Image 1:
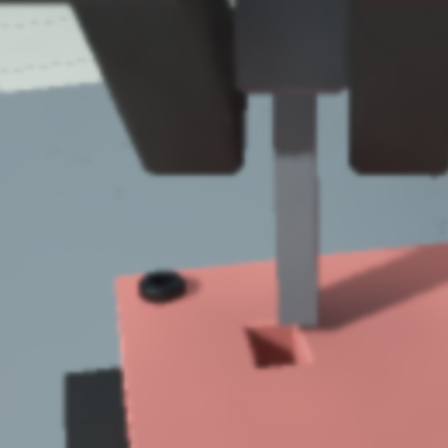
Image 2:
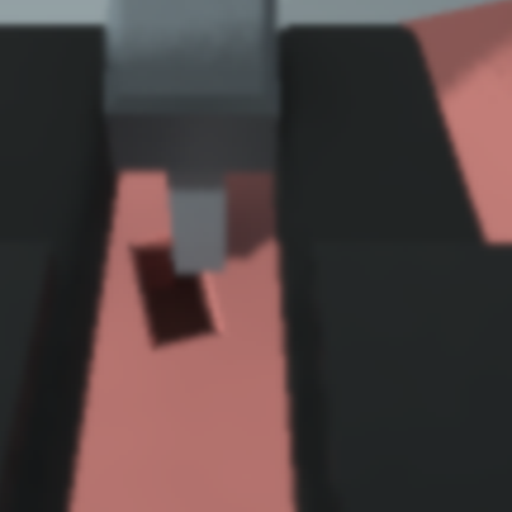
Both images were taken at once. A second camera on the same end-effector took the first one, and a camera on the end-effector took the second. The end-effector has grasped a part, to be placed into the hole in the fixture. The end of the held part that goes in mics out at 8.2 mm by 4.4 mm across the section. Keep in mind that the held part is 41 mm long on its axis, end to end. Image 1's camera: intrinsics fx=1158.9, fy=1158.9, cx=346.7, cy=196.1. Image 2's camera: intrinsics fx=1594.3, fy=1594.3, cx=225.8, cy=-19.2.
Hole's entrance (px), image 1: (276, 342)
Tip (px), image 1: (298, 308)
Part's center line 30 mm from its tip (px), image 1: (294, 62)
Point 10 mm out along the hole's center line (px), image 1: (274, 264)
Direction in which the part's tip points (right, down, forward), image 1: [0.00, 0.91, 0.40]
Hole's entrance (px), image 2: (174, 286)
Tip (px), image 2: (200, 227)
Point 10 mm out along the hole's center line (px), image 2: (171, 251)
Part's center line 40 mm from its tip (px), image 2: (192, 35)
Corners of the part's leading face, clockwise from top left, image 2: (176, 183), (225, 183), (225, 271), (175, 271)
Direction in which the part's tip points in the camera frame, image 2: [0.00, 0.46, 0.89]
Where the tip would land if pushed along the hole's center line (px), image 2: (201, 232)
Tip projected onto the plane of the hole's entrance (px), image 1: (299, 320)
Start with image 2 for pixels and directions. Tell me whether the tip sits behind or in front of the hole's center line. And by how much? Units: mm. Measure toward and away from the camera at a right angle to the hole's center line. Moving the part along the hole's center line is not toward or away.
Behind, 4.8 mm
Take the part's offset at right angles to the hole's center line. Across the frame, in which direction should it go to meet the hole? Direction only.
left
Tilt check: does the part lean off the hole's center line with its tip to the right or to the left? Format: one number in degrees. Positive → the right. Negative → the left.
0.0
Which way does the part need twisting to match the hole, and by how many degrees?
Counterclockwise, 13.8°
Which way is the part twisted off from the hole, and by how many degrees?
Clockwise, 13.8°
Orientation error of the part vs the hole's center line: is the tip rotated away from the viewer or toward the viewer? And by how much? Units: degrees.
0.0 deg
